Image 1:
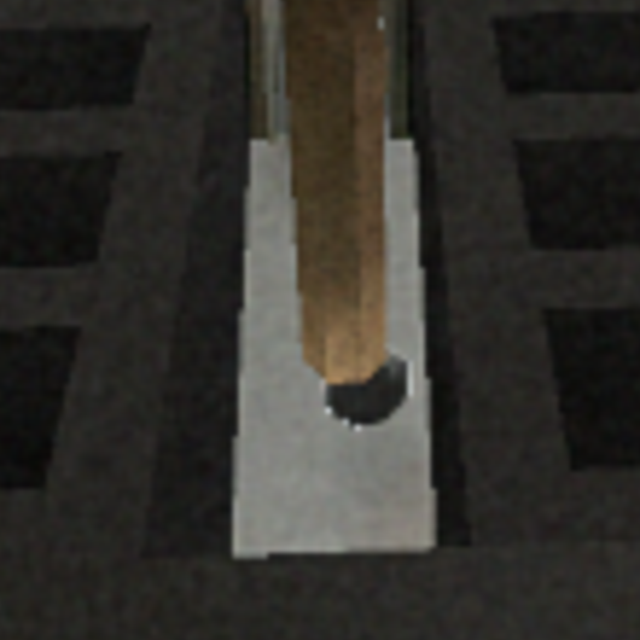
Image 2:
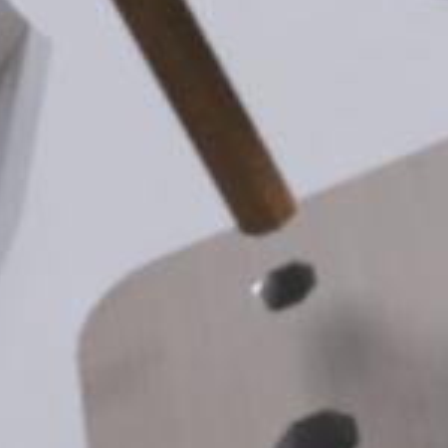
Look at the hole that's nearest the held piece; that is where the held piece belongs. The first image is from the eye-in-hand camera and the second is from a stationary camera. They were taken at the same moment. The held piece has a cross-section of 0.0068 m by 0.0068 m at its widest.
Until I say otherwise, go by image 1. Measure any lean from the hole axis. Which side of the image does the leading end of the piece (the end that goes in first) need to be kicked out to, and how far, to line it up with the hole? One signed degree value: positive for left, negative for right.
-9°
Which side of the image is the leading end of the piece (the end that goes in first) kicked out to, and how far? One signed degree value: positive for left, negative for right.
9°
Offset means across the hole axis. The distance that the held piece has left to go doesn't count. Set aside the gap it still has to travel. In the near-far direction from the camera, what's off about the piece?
It's too near the camera.
